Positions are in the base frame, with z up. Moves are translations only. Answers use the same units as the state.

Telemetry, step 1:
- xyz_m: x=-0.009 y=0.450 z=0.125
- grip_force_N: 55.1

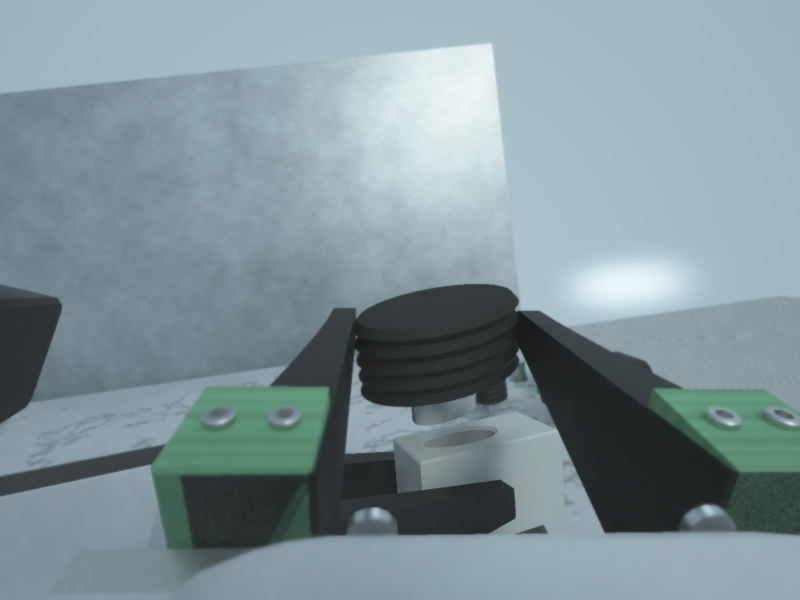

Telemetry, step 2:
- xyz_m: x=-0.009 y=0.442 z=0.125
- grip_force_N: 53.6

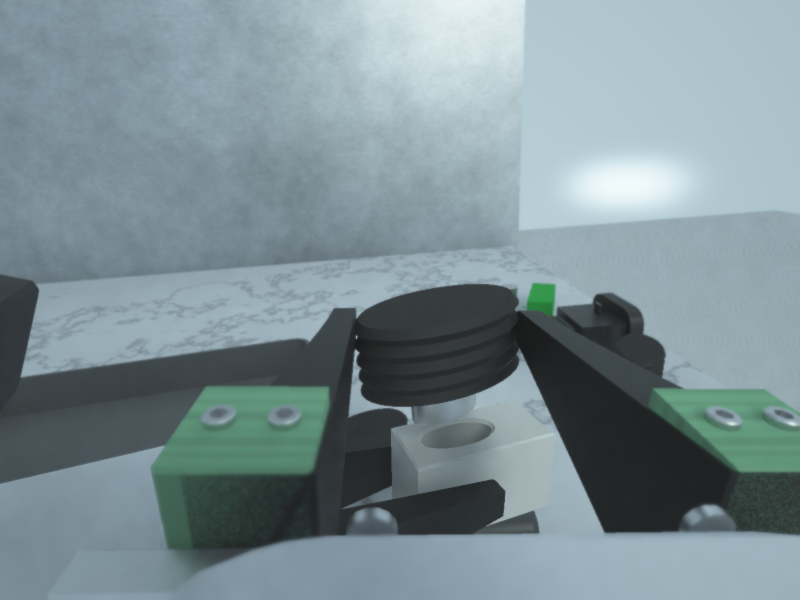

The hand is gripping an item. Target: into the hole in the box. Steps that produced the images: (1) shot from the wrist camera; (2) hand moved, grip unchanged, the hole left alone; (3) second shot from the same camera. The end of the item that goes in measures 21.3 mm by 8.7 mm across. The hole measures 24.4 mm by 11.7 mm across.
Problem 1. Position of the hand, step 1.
x=-0.009 y=0.450 z=0.125
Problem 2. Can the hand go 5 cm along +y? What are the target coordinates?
x=-0.009 y=0.492 z=0.125
